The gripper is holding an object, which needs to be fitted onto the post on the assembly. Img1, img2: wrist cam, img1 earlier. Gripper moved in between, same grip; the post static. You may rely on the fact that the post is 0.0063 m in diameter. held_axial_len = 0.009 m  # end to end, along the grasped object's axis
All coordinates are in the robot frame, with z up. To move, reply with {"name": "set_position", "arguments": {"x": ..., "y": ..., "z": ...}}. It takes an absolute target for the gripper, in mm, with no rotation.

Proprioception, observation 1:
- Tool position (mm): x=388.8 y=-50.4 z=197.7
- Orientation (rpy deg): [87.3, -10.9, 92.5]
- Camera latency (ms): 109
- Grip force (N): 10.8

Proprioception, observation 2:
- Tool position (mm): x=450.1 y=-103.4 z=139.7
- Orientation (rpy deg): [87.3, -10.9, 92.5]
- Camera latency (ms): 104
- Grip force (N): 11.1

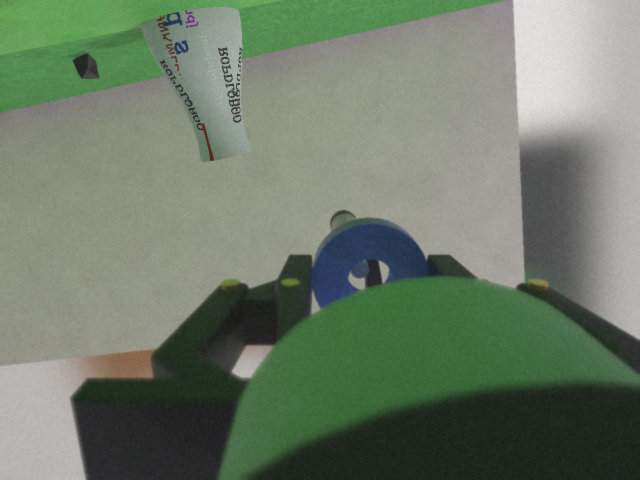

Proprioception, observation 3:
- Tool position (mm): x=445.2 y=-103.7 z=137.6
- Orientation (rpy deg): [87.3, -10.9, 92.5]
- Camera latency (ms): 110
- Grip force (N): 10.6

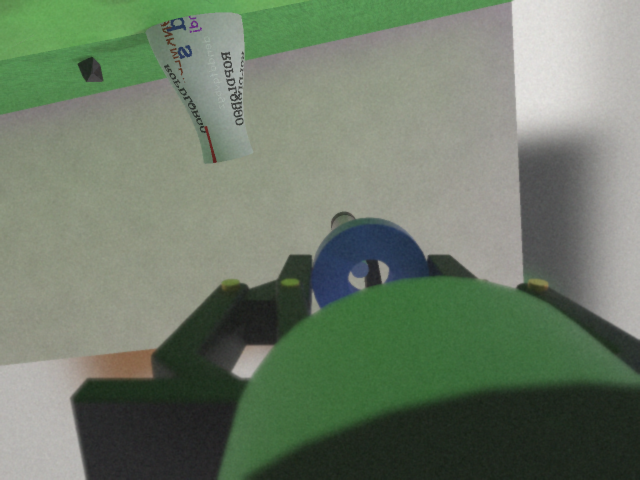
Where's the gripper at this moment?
x=445.2 y=-103.7 z=137.6
